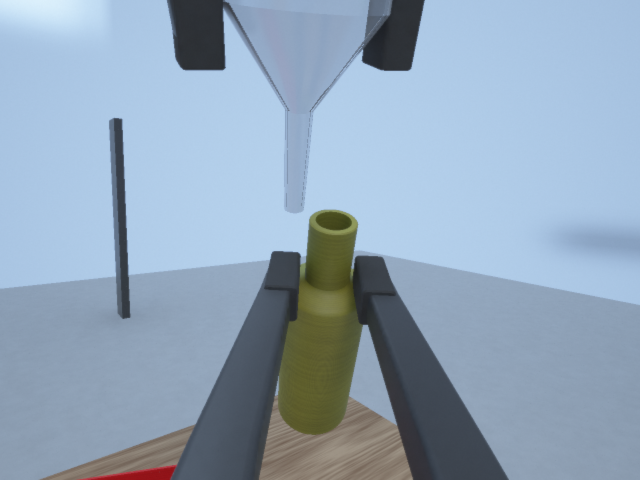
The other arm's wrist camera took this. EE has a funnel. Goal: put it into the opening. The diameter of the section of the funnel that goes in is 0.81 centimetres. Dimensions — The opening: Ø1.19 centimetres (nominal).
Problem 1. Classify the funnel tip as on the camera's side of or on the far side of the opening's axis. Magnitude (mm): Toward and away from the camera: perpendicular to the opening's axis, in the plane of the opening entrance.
far side, 1.2 mm
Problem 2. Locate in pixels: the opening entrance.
[333, 220]
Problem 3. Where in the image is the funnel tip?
[294, 208]
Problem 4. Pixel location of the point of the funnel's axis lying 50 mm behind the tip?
[303, 36]
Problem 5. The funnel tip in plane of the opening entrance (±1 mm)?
no
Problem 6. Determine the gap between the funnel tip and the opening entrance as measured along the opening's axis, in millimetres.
2.6 mm
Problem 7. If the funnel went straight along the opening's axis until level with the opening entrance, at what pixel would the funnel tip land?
[293, 215]
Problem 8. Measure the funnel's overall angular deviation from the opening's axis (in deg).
0°
